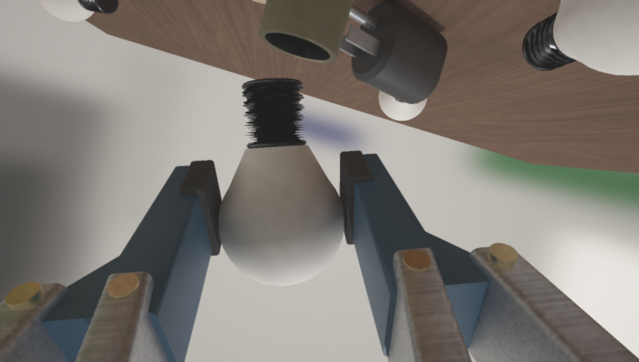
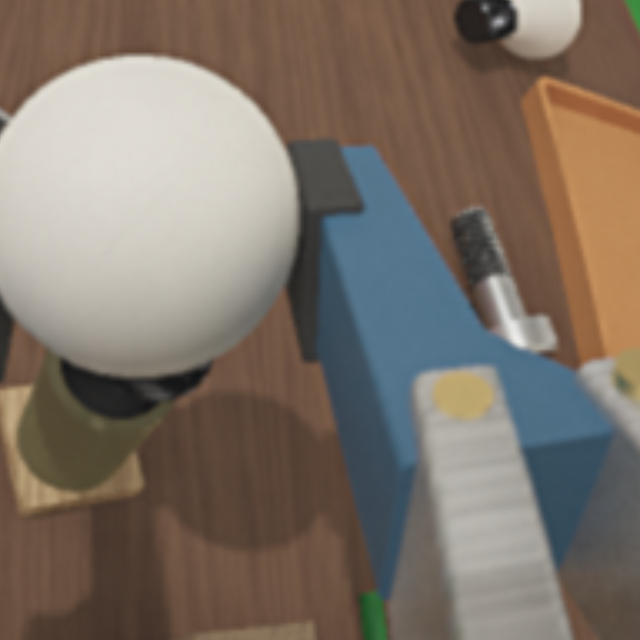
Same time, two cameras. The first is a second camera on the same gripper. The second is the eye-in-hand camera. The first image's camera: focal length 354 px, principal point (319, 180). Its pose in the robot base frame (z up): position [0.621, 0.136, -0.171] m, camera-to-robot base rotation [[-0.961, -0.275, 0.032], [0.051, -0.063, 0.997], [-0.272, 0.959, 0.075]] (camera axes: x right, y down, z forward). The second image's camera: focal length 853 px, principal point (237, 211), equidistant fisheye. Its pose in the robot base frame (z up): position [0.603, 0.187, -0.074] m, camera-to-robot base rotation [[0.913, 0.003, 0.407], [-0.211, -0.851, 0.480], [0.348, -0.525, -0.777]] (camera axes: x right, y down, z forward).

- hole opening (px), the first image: (297, 47)
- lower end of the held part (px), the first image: (272, 83)
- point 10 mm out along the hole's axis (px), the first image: (288, 83)
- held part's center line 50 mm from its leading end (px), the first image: (285, 263)
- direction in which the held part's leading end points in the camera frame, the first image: [-0.06, -0.99, -0.10]
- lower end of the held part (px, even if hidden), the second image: (160, 351)
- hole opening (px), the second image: (116, 365)
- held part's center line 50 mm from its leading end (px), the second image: (129, 150)
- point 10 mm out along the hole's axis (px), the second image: (131, 340)
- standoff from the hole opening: 11.6 mm
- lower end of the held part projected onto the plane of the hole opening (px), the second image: (140, 379)
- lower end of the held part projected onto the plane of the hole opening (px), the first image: (283, 40)

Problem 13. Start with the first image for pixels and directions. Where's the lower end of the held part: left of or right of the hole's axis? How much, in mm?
left, 4.0 mm

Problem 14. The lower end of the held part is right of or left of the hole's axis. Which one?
left

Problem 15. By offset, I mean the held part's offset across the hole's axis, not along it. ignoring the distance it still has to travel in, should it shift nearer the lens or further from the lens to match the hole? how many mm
further from the lens, 1.9 mm

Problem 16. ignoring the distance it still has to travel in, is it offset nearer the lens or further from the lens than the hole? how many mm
nearer the lens, 1.9 mm

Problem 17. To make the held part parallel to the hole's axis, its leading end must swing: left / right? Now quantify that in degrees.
right, 19°

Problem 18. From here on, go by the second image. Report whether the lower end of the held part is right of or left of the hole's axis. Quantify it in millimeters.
right, 4.1 mm
